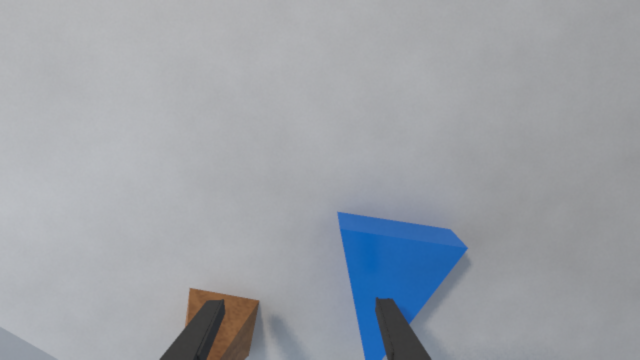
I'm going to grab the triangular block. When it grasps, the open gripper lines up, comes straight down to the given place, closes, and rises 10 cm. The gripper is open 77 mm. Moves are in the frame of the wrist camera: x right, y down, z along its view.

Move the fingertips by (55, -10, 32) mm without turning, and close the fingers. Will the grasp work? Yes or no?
Yes

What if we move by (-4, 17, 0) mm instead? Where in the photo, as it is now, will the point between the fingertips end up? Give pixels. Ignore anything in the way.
(292, 339)

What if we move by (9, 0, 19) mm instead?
(318, 292)

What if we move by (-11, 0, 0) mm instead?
(278, 304)

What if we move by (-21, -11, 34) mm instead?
(270, 266)

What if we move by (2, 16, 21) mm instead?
(306, 318)

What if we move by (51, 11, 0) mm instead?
(399, 326)

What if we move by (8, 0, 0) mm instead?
(315, 304)
